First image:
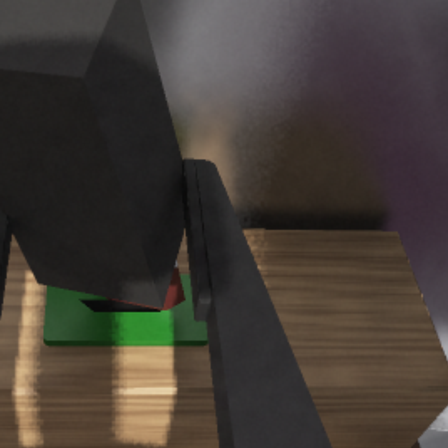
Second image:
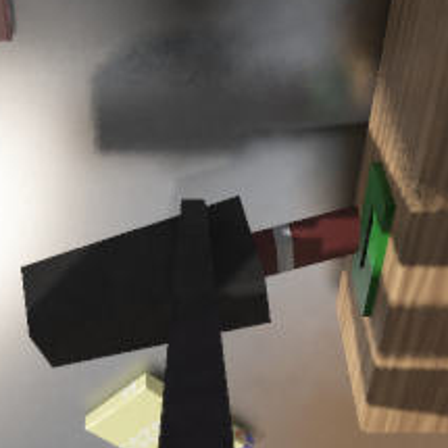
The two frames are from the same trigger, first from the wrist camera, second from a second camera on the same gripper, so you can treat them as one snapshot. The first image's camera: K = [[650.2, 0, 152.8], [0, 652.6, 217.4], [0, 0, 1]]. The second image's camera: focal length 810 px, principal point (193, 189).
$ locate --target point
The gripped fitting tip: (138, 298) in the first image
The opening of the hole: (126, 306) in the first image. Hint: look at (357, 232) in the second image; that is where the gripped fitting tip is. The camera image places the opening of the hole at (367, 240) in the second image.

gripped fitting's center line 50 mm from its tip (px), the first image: (70, 117)
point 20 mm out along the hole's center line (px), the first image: (131, 234)
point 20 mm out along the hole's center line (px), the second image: (266, 239)
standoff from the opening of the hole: 2.1 mm
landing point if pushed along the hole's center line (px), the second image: (368, 232)
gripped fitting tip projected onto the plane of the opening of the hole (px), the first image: (137, 305)
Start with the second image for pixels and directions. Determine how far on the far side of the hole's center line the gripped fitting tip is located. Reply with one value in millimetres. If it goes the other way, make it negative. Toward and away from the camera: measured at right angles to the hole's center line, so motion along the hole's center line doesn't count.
-1.3
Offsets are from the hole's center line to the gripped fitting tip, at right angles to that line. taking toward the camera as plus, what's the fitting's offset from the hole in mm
+1.3 mm
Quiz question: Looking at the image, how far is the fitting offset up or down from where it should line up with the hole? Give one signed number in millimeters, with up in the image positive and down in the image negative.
+1.6 mm
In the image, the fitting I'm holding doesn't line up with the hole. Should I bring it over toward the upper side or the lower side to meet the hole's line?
lower
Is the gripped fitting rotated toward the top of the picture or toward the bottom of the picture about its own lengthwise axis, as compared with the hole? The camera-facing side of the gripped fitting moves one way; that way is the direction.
down
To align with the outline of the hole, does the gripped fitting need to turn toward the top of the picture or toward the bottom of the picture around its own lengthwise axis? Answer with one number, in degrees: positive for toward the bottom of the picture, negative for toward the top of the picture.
-18
